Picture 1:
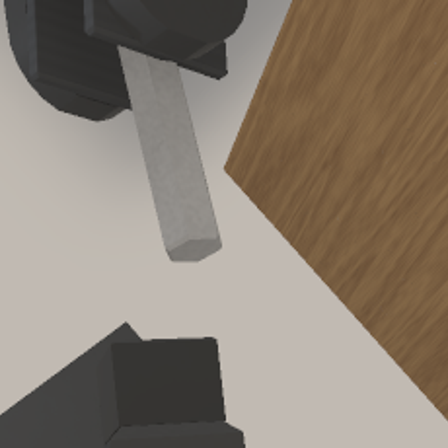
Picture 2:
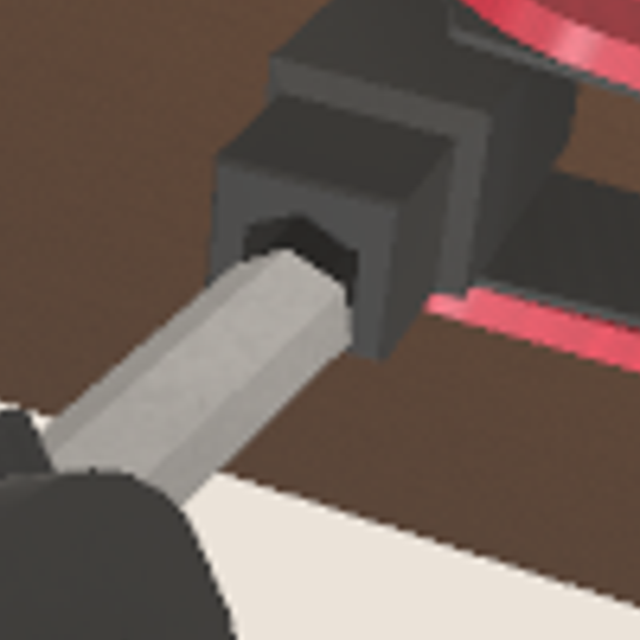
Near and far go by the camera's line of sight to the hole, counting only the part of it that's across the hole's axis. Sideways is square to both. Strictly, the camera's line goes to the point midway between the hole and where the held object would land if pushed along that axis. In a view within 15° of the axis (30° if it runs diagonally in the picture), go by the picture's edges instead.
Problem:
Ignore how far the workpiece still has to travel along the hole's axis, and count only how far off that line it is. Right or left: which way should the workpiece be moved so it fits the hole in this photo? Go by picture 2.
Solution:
left
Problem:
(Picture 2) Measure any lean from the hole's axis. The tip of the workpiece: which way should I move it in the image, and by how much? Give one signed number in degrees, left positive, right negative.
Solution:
5.7°
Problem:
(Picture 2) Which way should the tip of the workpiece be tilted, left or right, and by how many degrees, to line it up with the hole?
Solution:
Left, 5.7 degrees
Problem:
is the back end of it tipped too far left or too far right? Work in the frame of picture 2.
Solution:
left
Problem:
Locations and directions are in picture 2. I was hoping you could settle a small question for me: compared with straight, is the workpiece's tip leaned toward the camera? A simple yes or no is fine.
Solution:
Yes
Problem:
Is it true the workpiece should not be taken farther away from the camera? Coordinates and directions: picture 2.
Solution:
No
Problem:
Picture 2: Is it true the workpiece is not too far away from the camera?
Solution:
Yes
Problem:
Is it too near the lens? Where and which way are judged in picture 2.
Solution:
Yes
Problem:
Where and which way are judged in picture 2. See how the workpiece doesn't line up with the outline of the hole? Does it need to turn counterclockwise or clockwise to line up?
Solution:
clockwise
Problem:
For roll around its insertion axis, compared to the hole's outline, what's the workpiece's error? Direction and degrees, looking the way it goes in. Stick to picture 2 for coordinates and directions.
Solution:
Counterclockwise 8.6°
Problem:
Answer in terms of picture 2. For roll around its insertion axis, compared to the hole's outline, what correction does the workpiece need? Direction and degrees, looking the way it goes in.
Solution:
Clockwise 8.6°
